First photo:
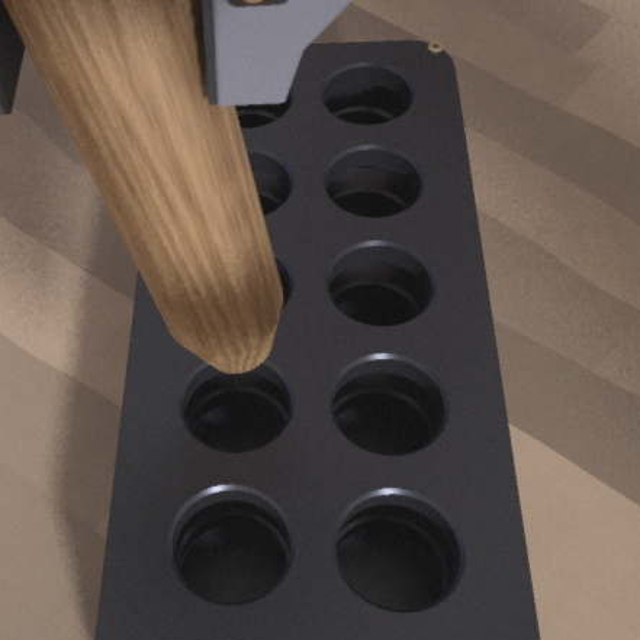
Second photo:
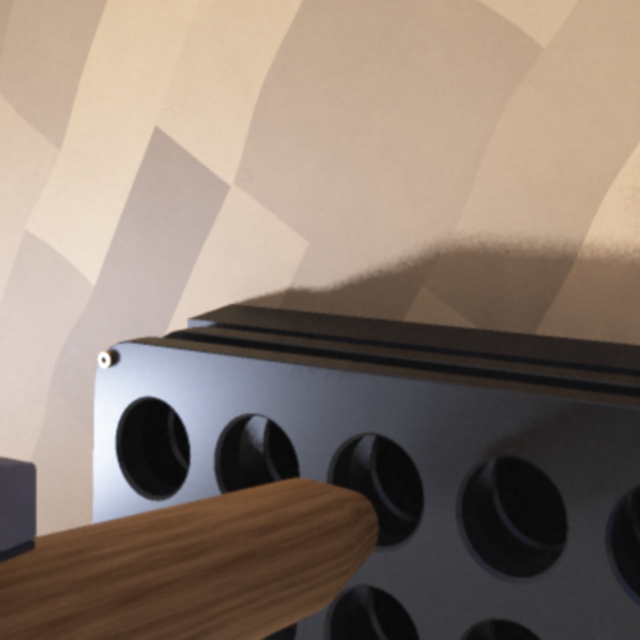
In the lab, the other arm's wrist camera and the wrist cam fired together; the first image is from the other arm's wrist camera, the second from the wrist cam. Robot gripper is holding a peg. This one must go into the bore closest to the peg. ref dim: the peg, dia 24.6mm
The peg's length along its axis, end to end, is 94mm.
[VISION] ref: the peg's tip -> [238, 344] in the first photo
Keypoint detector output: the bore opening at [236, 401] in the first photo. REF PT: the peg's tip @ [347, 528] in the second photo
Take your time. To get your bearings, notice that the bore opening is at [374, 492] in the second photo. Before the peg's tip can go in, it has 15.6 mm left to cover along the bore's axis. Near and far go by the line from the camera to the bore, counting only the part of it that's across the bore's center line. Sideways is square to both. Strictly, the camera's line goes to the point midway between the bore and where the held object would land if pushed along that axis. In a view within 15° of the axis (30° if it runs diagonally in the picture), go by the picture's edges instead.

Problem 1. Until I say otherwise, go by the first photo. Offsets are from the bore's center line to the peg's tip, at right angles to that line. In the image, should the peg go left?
Yes

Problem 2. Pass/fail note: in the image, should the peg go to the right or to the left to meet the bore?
To the left

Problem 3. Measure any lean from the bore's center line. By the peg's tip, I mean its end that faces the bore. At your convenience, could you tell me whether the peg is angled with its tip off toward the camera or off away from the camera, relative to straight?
Toward

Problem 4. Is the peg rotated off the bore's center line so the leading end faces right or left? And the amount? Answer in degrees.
Right, 11 degrees

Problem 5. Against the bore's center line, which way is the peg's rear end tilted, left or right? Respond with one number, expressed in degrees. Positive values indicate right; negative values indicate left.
-11

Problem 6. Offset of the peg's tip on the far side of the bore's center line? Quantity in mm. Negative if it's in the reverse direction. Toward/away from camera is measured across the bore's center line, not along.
5
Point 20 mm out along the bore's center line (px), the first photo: [233, 354]
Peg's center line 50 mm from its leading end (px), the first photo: [172, 171]
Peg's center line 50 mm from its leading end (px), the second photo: [129, 603]
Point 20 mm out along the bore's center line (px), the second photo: [311, 529]
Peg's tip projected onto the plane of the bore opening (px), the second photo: [394, 499]
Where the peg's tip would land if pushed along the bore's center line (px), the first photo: [240, 381]
